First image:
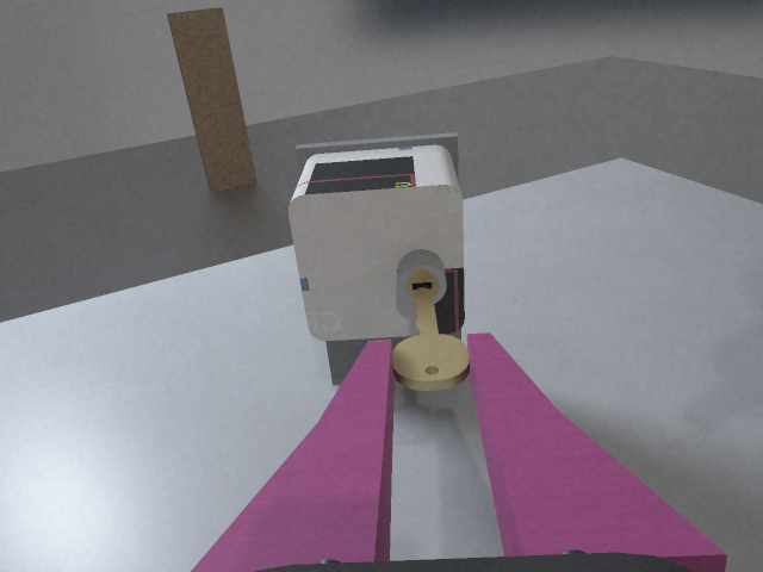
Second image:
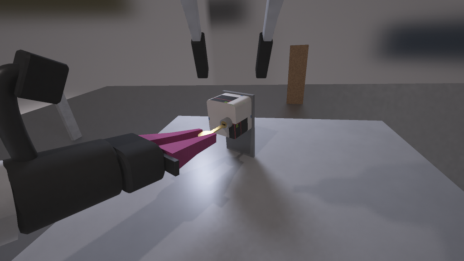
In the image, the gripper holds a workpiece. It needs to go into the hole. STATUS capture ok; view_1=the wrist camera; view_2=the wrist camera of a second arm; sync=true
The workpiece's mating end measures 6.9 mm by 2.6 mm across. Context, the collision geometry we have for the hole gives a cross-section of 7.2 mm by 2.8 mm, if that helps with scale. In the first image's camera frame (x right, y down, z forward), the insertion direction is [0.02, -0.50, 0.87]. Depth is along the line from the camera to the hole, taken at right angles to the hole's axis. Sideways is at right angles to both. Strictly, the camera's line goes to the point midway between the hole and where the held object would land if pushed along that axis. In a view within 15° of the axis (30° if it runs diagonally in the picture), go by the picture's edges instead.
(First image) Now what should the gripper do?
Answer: Move the workpiece 1.1 mm nearer to the camera. Then guide it straight in.
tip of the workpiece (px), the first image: (422, 290)
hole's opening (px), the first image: (422, 286)
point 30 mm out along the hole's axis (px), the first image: (426, 332)
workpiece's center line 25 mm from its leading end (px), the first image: (426, 329)
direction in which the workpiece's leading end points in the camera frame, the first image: [0.00, -0.50, 0.87]
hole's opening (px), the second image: (223, 124)
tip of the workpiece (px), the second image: (223, 125)
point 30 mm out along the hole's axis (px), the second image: (211, 131)
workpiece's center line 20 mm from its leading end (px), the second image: (215, 130)
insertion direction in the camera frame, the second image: [0.61, -0.38, 0.70]
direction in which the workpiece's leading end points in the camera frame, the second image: [0.59, -0.38, 0.71]
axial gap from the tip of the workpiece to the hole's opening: 1.4 mm
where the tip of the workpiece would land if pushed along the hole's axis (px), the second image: (223, 125)
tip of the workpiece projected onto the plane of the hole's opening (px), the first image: (422, 288)

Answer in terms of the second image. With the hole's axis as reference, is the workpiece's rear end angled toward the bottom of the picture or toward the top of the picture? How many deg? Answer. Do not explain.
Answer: 1° down
